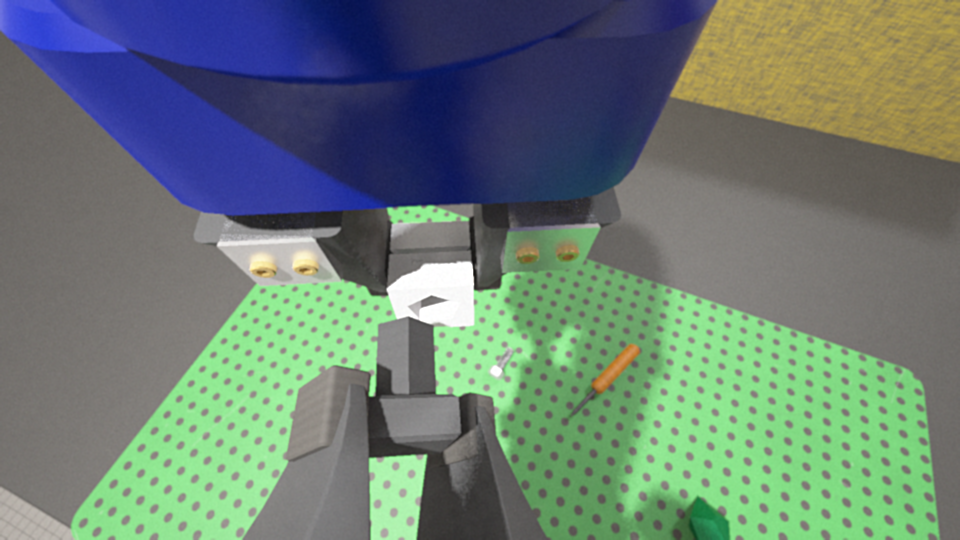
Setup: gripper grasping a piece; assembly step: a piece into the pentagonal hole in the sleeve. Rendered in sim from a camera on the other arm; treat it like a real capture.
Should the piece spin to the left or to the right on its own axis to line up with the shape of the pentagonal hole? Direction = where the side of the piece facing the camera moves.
left

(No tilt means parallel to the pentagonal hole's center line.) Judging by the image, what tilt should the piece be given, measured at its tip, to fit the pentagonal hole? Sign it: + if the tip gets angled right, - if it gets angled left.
2°

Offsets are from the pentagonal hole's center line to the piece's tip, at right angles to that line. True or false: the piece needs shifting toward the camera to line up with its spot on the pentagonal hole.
False

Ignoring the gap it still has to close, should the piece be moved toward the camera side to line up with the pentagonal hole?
No
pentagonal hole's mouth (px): [434, 308]
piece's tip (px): [405, 328]
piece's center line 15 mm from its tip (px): [405, 384]
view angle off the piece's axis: 66 degrees
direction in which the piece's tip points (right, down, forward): [-0.10, -0.85, 0.52]
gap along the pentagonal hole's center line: 7 mm
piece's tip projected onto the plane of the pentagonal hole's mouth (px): [406, 304]
